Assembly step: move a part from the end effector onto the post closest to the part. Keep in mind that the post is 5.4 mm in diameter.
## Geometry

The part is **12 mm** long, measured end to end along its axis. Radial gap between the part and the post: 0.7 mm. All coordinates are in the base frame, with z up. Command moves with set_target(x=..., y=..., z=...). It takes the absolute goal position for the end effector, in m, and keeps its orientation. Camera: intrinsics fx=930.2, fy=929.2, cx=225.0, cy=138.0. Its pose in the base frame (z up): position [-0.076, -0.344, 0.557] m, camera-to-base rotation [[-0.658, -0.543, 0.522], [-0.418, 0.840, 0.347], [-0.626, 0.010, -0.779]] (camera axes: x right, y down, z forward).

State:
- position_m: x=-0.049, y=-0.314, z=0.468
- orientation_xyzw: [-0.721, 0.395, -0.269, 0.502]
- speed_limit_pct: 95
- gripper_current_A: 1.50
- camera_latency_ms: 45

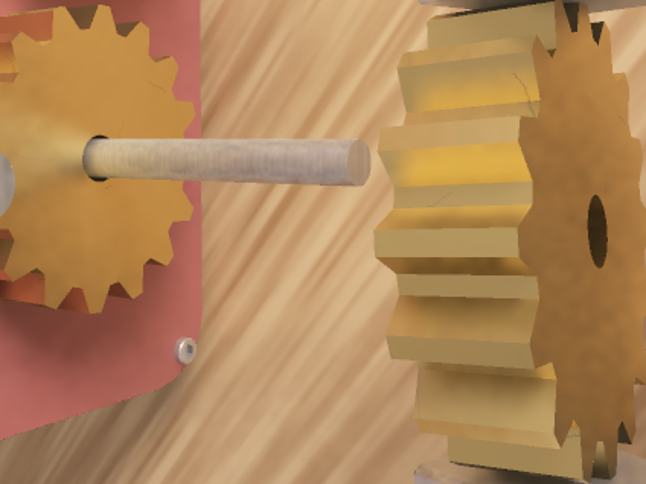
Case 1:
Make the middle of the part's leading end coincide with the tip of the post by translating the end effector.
set_target(x=-0.032, y=-0.311, z=0.463)
